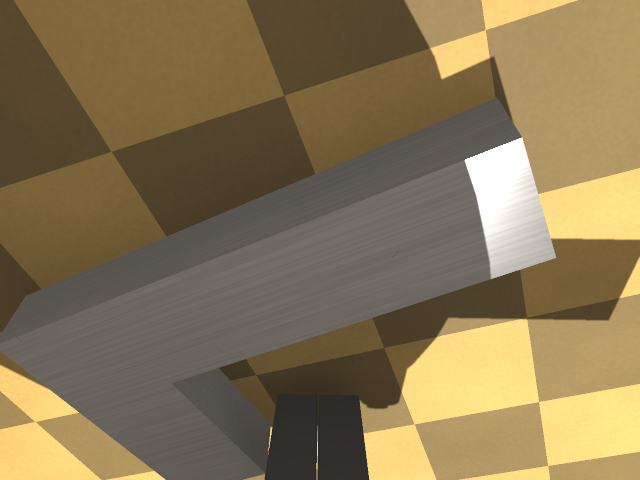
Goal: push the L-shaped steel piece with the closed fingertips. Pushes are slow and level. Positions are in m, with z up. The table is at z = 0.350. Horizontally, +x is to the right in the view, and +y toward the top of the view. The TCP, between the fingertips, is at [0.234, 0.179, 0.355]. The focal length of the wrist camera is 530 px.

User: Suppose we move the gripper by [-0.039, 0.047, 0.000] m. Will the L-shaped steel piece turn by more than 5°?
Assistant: Yes

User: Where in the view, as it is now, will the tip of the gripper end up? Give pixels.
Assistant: [77, 254]

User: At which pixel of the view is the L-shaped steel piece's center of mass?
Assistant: [232, 325]
